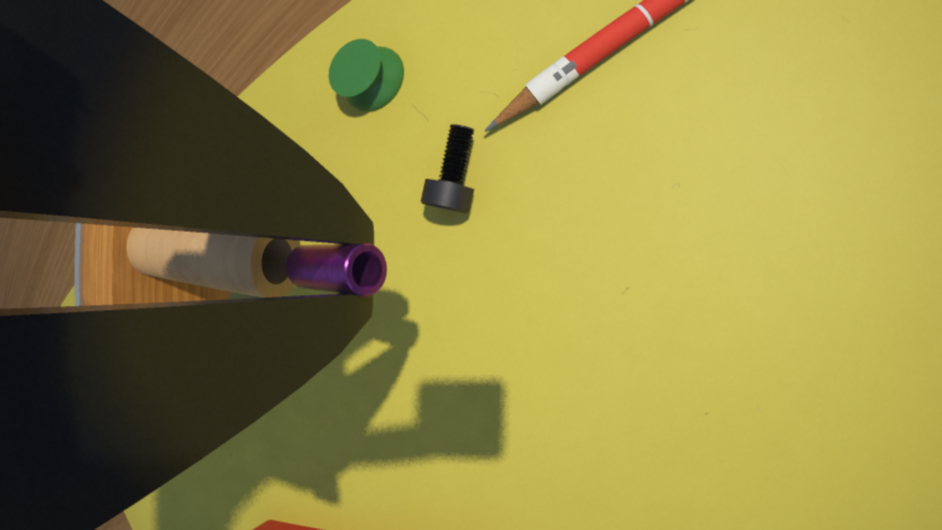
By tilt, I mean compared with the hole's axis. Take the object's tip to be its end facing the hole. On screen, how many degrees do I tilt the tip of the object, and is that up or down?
2°, up

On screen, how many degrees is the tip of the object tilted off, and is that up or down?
2°, down

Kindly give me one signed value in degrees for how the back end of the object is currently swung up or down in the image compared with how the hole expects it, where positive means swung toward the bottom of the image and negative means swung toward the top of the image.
-2°

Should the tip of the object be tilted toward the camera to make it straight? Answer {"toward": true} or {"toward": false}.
{"toward": true}
